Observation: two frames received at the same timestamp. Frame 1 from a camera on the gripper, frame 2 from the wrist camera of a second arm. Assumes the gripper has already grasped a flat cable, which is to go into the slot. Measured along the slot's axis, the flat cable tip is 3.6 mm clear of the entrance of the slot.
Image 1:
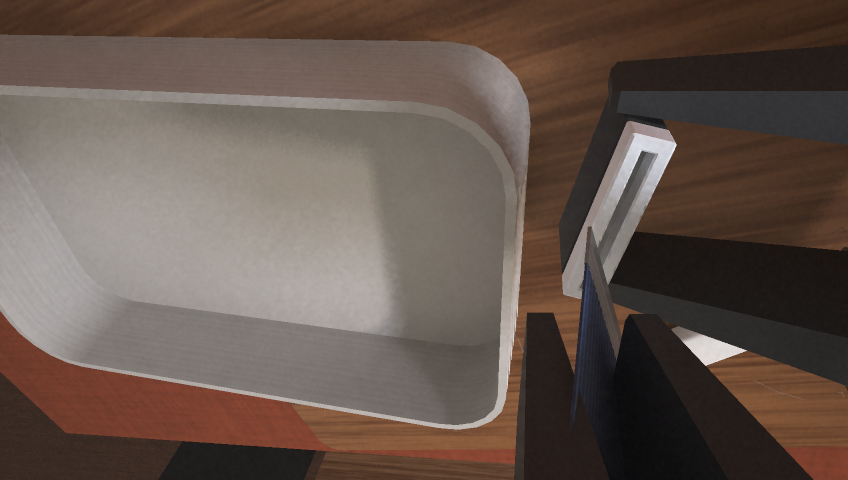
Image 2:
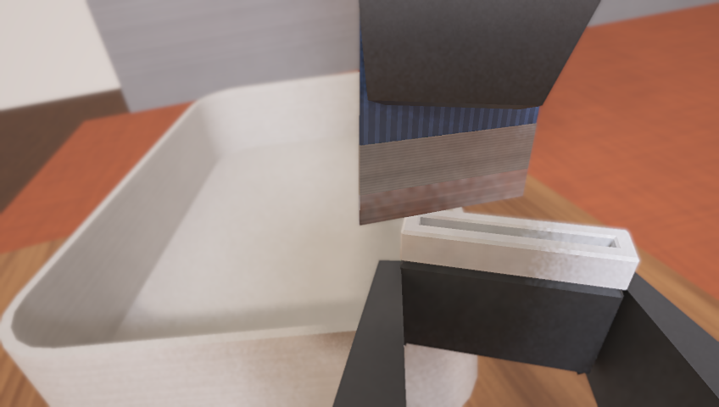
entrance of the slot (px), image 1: x=614, y=227
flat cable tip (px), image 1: x=607, y=291
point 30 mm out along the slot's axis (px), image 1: x=648, y=376
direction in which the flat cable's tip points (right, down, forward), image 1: [0.29, -0.50, 0.81]
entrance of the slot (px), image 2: x=513, y=230
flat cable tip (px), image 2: x=445, y=209
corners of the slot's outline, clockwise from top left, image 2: x=420, y=215, x=614, y=236, x=617, y=246, x=418, y=223
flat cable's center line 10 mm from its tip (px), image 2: x=453, y=133
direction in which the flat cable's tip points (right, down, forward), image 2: [0.00, 0.88, 0.48]
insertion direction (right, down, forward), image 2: [0.03, 0.81, 0.59]
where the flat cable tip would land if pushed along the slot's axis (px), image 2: x=442, y=231
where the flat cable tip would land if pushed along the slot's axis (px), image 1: x=605, y=278
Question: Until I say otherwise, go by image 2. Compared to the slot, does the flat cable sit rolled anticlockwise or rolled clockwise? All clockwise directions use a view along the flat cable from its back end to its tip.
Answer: anticlockwise
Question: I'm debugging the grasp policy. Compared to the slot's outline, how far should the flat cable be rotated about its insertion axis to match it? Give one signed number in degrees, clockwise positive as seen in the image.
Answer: 33°
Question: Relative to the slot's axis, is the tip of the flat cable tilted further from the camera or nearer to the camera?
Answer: nearer
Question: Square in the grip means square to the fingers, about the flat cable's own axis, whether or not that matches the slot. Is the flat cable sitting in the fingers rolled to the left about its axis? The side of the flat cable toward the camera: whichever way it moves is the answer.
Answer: no
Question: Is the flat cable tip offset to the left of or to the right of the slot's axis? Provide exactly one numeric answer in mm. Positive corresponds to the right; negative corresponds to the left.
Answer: -9
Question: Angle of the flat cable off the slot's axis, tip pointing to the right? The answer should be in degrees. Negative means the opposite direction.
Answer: 0
